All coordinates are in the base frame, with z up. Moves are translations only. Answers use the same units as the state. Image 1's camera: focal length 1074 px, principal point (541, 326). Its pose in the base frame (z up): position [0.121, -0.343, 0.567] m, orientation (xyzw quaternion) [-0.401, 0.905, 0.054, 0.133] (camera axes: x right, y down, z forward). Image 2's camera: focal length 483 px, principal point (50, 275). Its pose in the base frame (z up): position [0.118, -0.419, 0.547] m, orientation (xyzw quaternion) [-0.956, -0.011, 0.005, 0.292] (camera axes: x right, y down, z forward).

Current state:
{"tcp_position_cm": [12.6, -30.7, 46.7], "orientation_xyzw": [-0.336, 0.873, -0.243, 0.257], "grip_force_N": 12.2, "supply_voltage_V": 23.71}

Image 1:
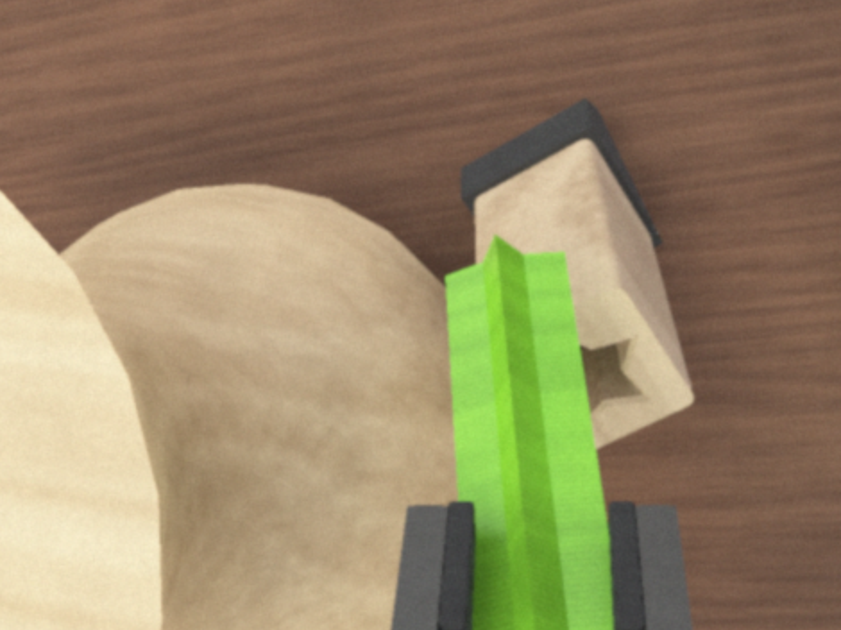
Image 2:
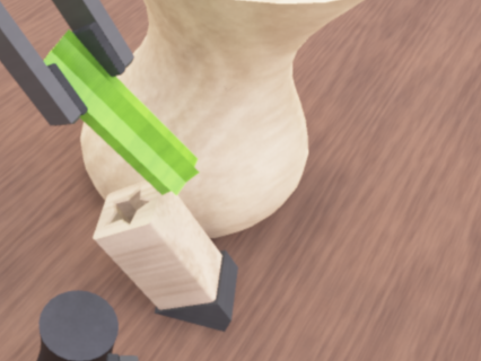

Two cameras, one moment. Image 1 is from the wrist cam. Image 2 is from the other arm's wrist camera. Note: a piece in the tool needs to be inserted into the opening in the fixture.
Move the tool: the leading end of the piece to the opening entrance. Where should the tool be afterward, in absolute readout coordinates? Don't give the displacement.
[11.3, -30.2, 45.0]
